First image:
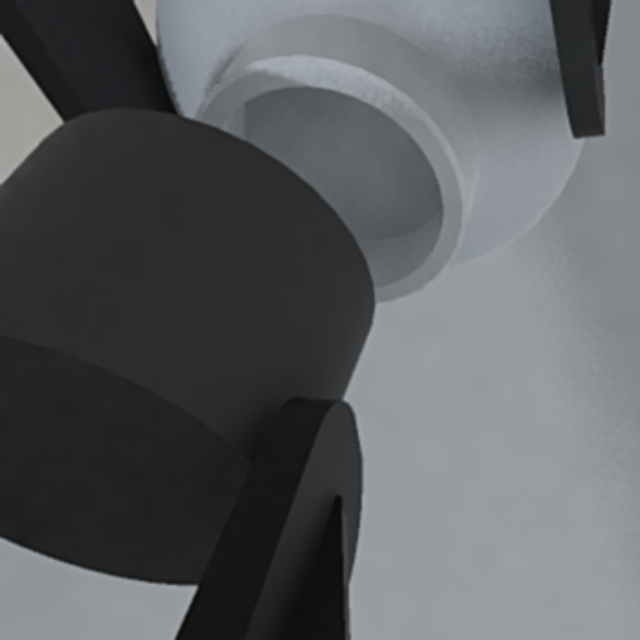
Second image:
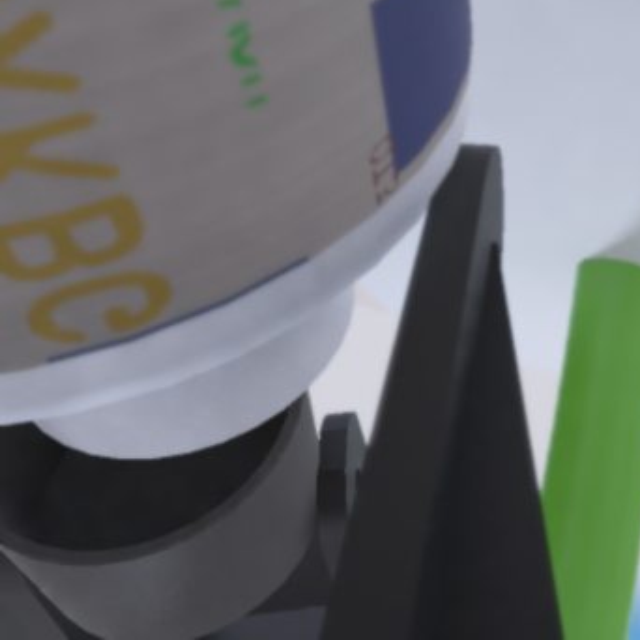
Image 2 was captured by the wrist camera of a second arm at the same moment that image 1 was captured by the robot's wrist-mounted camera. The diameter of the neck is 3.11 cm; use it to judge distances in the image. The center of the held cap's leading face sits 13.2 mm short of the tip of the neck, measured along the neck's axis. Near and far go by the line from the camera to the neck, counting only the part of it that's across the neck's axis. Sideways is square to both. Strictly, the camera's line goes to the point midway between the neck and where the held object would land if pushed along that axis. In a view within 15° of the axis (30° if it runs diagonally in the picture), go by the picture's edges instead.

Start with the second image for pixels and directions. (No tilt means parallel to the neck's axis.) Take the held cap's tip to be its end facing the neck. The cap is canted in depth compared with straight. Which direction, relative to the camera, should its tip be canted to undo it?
Away from the camera
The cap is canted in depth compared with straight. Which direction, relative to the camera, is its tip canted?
Toward the camera
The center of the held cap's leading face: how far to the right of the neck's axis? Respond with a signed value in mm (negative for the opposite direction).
-7.8
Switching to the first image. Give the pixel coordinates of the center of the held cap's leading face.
(208, 263)
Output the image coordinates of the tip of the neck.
(329, 198)
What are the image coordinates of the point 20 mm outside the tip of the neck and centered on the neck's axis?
(279, 307)
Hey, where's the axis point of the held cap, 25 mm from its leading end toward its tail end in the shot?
(89, 459)
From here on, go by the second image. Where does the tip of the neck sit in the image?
(193, 317)
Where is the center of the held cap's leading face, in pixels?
(137, 399)
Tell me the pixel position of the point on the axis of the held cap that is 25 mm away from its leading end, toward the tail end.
(184, 494)
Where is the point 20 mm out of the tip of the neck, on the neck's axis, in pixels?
(240, 427)
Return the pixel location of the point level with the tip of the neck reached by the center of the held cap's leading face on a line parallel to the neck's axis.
(95, 322)
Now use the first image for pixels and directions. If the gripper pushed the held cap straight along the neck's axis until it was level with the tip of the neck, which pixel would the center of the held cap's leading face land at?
(248, 195)
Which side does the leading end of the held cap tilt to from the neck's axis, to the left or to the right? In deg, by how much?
right, 1 degree
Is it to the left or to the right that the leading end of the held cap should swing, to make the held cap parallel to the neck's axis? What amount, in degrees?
left, 1 degree
